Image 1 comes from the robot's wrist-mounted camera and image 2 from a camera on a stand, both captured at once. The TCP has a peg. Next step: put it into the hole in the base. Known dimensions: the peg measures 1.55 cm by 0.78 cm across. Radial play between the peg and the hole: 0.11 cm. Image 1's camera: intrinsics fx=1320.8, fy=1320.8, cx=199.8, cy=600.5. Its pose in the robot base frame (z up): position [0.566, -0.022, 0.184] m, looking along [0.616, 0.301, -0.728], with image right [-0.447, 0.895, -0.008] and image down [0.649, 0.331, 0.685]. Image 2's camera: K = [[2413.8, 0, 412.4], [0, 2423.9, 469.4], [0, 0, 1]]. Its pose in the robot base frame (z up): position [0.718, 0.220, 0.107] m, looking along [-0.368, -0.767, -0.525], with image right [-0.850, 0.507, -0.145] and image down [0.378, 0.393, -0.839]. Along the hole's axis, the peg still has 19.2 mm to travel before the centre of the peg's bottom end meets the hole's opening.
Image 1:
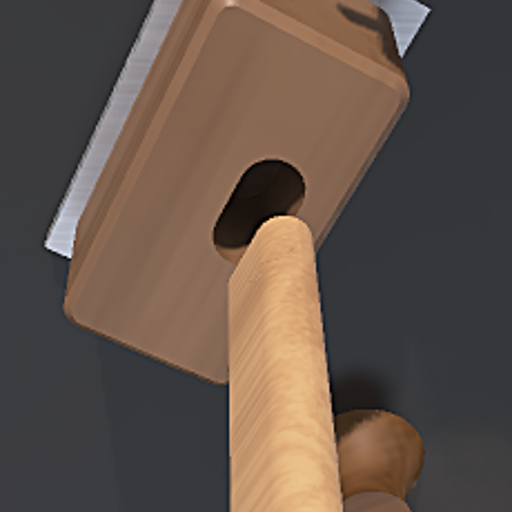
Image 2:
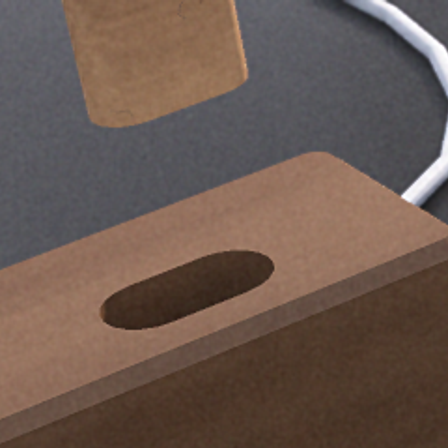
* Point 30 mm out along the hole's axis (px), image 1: (264, 322)

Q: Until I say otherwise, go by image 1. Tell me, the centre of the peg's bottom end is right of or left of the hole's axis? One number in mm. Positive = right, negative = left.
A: 1.1
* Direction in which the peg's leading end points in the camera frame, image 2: [0.15, 0.84, 0.53]

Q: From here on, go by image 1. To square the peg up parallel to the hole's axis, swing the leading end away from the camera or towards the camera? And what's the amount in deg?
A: 0 degrees
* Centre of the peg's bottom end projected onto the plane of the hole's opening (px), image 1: (265, 200)
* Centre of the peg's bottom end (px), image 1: (269, 266)
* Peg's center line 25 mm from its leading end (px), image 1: (275, 369)
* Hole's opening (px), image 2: (187, 289)
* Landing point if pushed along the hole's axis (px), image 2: (208, 279)
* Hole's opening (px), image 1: (258, 214)
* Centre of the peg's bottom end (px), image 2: (169, 94)
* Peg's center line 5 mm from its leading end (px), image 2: (158, 43)

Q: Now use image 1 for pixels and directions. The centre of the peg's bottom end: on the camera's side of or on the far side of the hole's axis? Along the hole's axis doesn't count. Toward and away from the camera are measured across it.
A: Camera's side

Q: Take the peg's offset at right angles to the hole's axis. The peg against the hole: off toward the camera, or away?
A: toward the camera

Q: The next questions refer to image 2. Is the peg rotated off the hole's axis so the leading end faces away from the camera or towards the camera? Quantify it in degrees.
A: 0 degrees
